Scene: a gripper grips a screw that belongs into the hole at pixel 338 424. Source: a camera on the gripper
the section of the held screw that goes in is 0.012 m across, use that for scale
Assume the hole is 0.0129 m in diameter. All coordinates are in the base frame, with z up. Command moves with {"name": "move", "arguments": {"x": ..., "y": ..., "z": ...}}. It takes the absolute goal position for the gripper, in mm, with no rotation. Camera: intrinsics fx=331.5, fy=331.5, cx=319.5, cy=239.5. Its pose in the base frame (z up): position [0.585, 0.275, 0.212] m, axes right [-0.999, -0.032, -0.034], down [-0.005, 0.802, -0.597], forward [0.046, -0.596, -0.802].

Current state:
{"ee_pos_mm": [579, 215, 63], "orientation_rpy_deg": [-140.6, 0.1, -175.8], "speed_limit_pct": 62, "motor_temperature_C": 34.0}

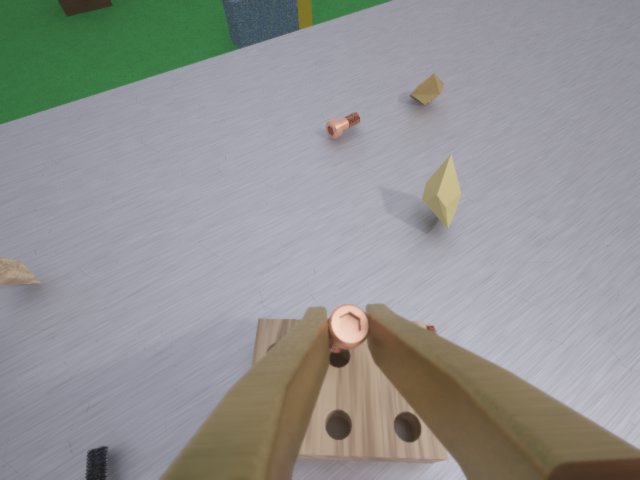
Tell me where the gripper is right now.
[579, 215, 63]
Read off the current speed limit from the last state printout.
62%
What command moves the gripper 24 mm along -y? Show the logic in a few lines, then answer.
Now at [579, 215, 63]
Move by [0, -24, 0]
x: 579 + 0 = 579
y: 215 - 24 = 191
z: 63 + 0 = 63
Answer: {"name": "move", "arguments": {"x": 579, "y": 191, "z": 63}}
